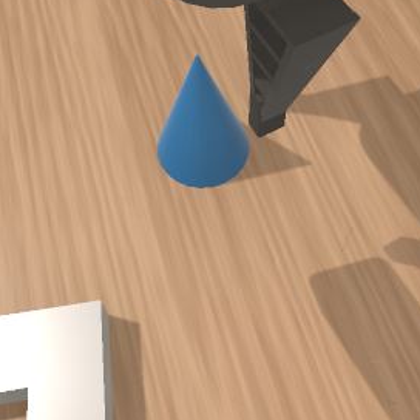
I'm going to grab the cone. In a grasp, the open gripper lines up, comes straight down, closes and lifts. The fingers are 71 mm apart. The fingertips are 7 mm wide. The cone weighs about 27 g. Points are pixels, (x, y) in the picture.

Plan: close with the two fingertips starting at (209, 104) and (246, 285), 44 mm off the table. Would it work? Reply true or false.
false
